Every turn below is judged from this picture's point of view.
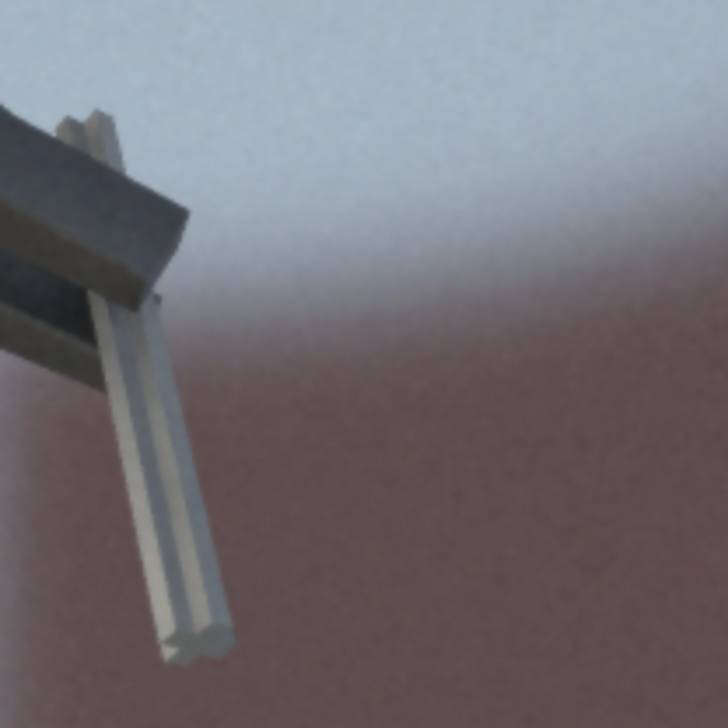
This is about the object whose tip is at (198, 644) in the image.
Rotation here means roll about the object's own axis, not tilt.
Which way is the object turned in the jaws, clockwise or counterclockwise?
Clockwise
